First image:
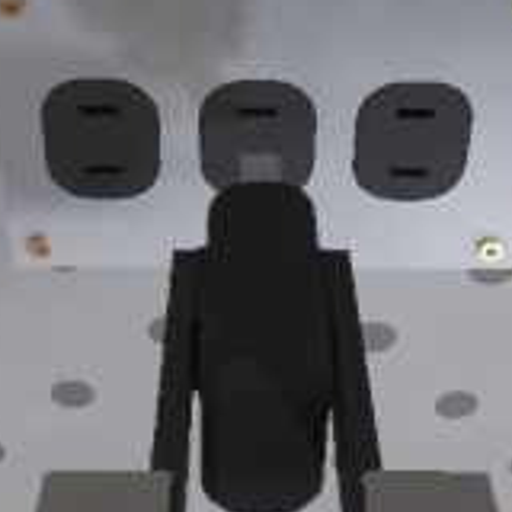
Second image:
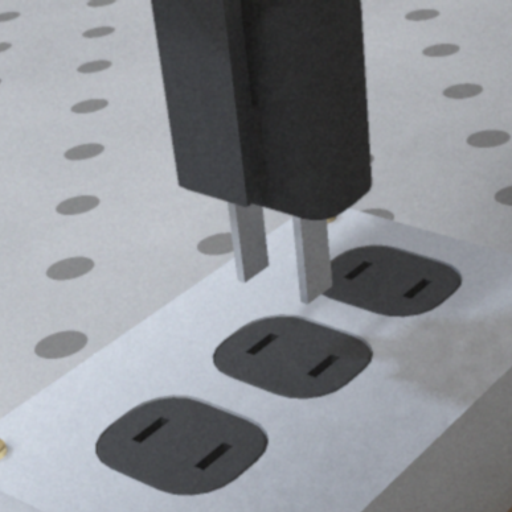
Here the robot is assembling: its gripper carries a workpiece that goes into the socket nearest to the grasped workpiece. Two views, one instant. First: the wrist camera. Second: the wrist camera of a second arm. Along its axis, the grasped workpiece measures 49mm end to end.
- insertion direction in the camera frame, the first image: [-0.01, -0.46, 0.89]
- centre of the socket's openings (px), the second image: [292, 354]
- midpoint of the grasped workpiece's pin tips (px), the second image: [284, 285]
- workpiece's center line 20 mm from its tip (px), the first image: [260, 272]
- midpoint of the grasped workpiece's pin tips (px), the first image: [258, 188]

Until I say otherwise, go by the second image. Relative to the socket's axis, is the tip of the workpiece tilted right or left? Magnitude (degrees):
0 deg
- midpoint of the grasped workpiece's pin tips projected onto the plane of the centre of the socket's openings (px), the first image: [257, 142]
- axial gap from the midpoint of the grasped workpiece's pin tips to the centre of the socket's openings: 13.4 mm
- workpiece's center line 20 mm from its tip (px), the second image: [272, 171]
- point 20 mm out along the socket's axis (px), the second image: [280, 248]
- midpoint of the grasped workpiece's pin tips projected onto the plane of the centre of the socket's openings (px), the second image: [292, 354]
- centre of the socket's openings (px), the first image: [257, 142]
